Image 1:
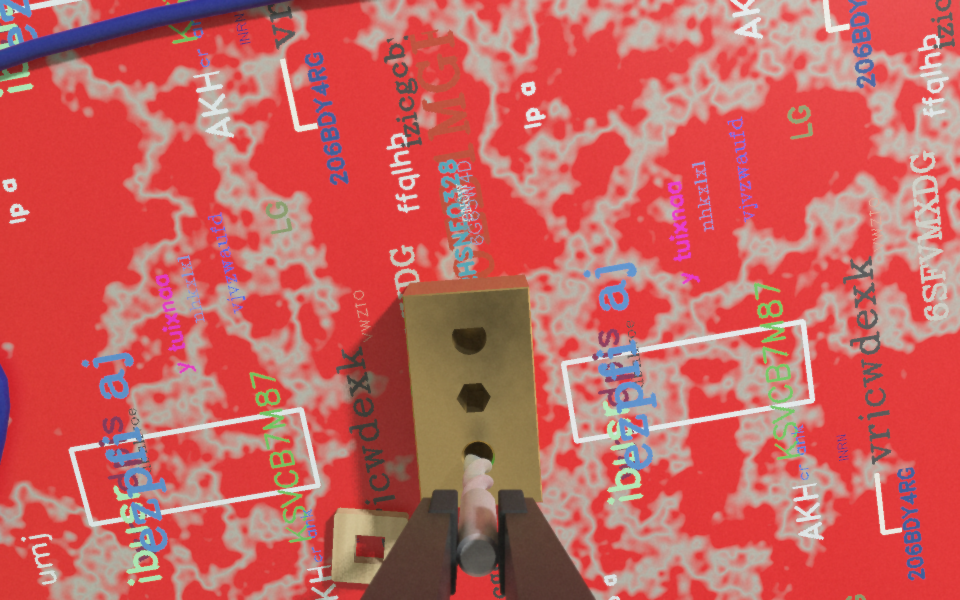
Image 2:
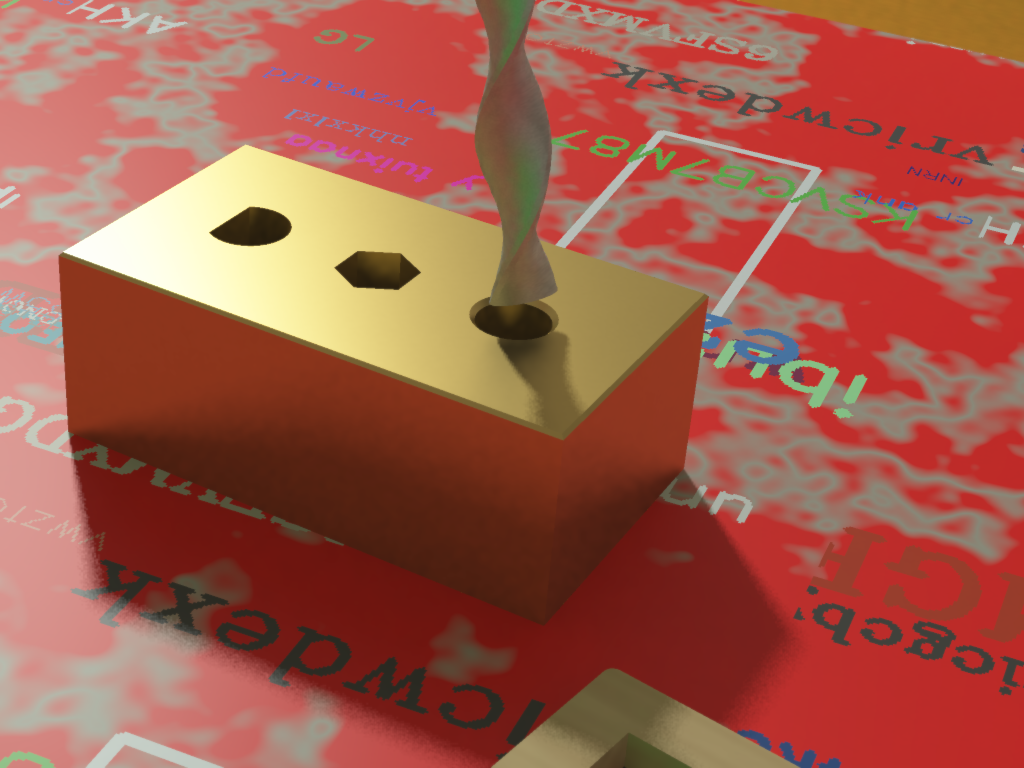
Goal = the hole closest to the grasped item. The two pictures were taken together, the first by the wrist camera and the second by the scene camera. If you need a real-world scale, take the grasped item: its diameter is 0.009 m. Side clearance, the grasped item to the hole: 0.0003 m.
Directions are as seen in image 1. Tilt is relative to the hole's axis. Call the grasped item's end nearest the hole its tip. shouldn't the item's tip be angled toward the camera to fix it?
yes
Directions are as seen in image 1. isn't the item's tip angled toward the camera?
no
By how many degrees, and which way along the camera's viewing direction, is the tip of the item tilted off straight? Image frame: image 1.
10° away from the camera
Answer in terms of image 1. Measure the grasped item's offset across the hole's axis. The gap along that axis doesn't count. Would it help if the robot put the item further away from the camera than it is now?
No
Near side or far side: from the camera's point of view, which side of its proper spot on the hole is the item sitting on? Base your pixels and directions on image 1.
Far side
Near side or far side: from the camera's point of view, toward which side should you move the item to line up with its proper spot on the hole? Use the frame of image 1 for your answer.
Near side
